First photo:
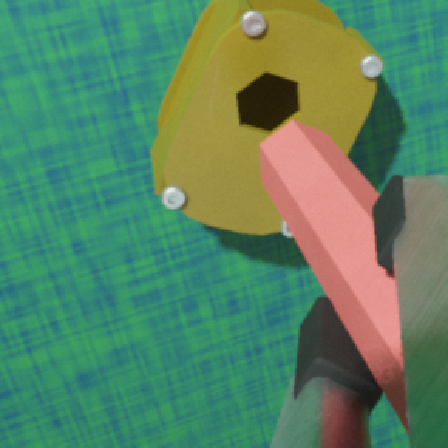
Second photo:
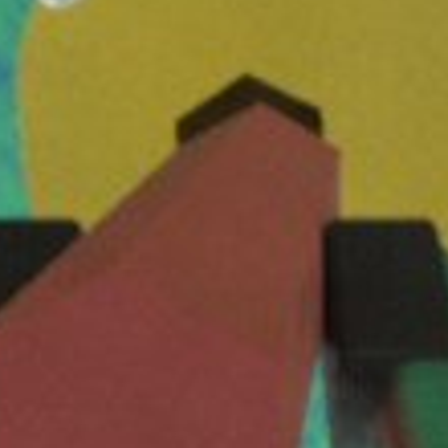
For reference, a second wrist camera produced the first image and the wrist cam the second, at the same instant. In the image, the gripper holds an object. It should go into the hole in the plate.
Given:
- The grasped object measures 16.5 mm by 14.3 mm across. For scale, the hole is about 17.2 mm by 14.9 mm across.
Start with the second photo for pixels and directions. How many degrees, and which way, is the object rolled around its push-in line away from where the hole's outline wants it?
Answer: 4° clockwise.
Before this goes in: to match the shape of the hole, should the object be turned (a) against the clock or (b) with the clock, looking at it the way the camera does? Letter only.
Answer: a
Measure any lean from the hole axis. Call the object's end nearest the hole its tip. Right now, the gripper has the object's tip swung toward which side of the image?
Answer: Right
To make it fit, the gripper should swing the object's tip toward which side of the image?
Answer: Left
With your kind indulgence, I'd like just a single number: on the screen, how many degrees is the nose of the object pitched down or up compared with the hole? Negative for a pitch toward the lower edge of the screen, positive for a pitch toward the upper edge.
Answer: -2°
